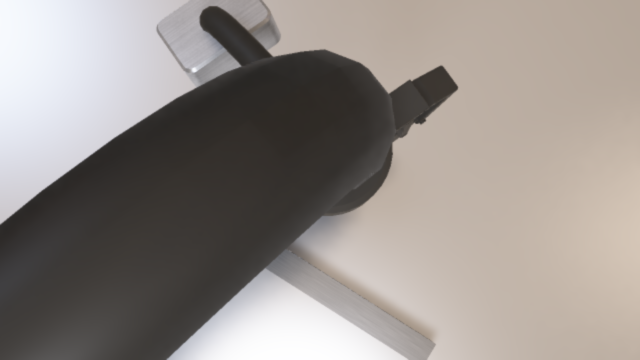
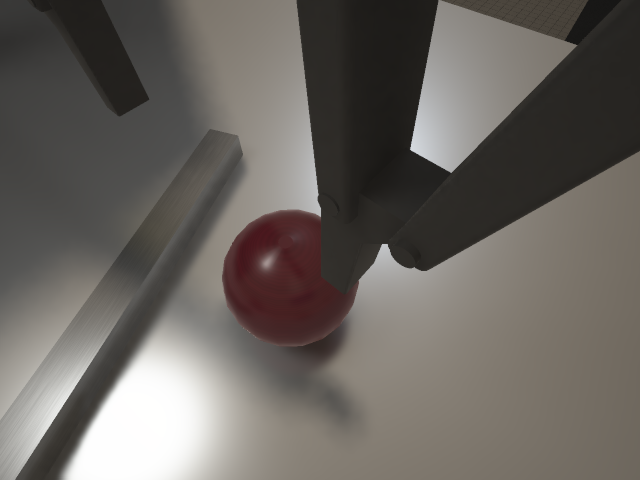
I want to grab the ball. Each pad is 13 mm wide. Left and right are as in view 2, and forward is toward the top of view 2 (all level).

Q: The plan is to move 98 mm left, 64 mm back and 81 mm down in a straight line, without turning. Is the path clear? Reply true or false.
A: true
